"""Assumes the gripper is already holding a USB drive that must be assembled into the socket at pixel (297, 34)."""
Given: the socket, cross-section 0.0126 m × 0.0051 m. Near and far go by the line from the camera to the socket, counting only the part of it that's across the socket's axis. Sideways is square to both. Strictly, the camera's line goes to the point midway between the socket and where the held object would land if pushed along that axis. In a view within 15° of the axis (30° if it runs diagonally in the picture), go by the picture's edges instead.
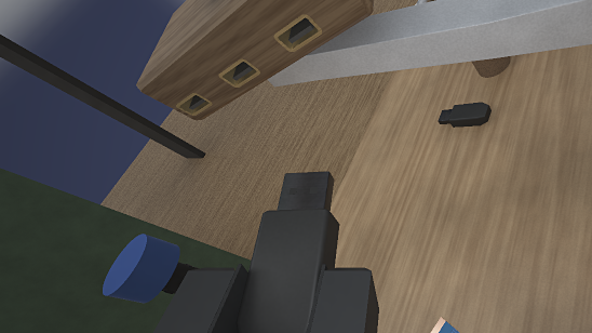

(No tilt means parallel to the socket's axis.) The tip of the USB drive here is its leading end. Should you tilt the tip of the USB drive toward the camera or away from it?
toward
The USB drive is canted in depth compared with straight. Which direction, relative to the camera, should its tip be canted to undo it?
Toward the camera
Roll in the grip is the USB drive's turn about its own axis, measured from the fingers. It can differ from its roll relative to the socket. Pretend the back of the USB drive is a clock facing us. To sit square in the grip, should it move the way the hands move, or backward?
It should move the way the hands move, 4°.
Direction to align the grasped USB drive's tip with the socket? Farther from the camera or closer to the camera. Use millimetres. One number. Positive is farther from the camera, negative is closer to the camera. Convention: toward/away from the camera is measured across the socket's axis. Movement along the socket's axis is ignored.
-5.9
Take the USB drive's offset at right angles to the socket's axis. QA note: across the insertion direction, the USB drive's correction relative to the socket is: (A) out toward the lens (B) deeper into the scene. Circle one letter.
A
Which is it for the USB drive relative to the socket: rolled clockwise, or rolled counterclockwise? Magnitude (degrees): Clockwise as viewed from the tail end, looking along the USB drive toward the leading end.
clockwise, 27°
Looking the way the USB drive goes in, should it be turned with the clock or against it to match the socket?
Against it
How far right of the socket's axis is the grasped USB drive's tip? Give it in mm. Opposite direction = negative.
10.5
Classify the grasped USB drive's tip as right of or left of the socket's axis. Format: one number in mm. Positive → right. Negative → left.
10.5
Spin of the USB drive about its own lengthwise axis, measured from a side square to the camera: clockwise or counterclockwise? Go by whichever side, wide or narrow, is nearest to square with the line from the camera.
counterclockwise
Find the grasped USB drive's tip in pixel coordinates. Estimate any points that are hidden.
[310, 176]
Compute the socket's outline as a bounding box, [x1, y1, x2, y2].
[276, 17, 319, 49]
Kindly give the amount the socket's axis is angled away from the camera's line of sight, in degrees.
41°
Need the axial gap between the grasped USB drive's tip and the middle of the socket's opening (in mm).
43.1 mm
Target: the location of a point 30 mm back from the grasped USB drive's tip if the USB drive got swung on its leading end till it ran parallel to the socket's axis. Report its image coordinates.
[290, 292]
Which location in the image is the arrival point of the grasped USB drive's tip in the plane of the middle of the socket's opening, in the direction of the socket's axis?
[329, 61]
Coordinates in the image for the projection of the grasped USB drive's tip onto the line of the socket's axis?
[268, 156]
